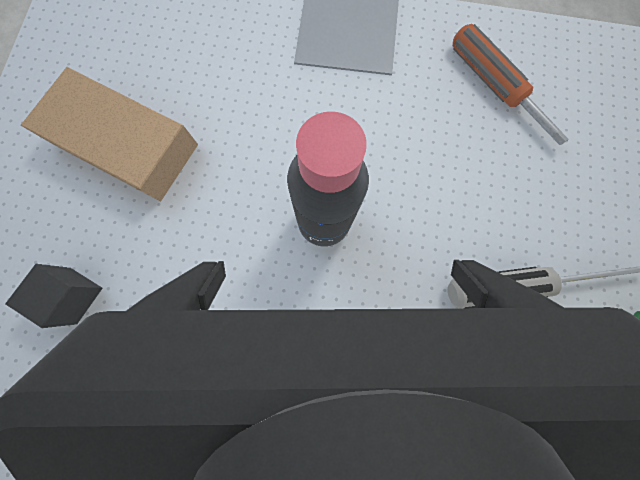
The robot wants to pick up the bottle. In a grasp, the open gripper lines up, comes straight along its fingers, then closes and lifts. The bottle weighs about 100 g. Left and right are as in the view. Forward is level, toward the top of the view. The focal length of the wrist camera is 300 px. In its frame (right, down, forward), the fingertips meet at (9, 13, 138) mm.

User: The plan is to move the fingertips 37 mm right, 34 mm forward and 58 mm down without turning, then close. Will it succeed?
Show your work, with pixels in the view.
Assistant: Open fingertips: (309, 226) and (463, 225)
Their height above the table: 34 mm
Way in: a finger hits the bottle at (308, 228).
Answer: No

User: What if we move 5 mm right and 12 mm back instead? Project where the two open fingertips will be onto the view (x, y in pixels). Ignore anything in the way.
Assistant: (234, 294) and (464, 292)

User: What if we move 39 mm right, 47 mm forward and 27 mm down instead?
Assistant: (312, 191) and (491, 190)
